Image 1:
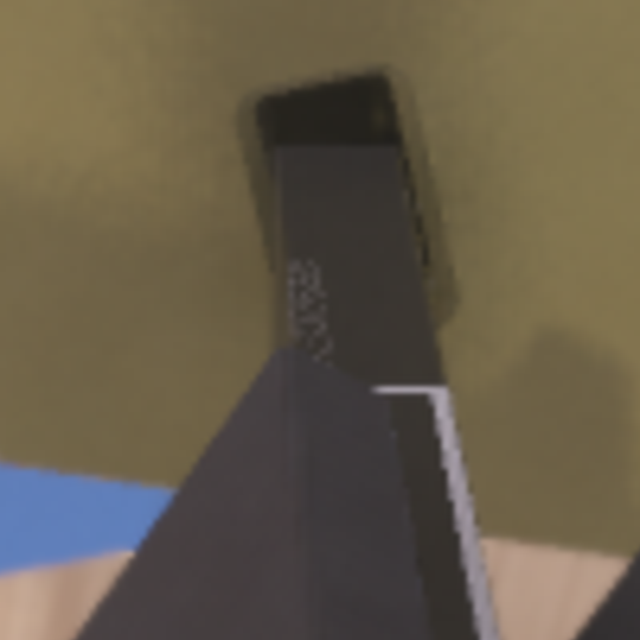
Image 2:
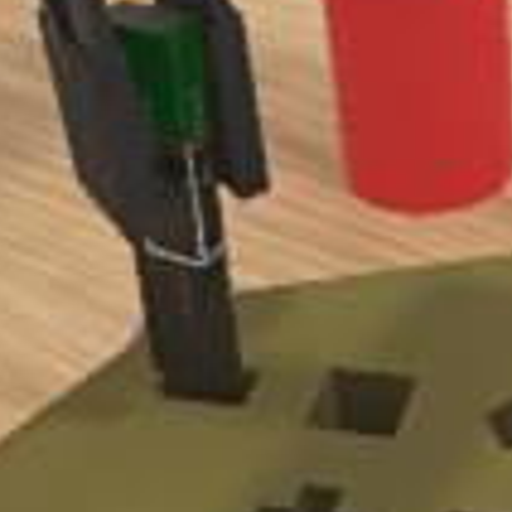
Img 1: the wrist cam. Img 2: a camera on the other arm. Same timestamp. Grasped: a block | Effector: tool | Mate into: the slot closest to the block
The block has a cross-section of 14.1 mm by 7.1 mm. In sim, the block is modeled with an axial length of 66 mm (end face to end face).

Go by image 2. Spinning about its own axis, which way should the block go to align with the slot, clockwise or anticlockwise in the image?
It should go anticlockwise.
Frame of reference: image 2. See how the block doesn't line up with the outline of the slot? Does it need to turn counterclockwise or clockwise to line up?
counterclockwise
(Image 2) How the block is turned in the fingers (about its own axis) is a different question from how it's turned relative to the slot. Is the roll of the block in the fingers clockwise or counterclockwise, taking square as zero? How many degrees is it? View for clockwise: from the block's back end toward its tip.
Counterclockwise, 32°
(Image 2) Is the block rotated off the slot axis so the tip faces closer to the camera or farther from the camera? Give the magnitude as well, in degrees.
Farther, 1°
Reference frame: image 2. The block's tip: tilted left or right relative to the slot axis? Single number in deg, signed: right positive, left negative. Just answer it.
-3
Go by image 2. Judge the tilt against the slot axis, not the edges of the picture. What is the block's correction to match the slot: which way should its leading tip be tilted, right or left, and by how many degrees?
Right, 3 degrees
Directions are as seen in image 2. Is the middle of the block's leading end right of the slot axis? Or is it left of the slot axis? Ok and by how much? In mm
Left, 1.2 mm
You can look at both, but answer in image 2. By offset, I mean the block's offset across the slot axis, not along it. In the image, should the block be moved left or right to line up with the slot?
Right
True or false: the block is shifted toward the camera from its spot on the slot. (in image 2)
False
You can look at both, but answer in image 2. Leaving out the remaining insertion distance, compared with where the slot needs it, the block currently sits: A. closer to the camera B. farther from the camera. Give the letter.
B
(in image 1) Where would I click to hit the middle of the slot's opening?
[347, 210]
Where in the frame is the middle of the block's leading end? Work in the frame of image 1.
[335, 261]
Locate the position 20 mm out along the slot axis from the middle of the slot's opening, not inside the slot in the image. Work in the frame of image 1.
[382, 413]
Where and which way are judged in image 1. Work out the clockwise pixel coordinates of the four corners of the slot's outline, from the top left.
[251, 107], [390, 79], [442, 311], [306, 337]
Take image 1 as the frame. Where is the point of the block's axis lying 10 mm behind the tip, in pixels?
[348, 352]
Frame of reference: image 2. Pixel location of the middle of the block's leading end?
[197, 368]
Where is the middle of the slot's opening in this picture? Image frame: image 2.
[207, 382]
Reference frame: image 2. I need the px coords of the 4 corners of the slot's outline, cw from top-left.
[175, 363], [255, 372], [239, 402], [158, 392]
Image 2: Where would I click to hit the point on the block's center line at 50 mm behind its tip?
[158, 111]
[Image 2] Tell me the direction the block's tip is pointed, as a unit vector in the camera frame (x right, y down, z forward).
[0.07, 0.82, 0.57]
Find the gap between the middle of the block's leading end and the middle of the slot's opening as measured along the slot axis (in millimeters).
1.7 mm
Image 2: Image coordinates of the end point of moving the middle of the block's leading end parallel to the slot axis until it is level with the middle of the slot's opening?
[198, 376]
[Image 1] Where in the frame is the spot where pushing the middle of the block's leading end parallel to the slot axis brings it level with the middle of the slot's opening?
[333, 246]
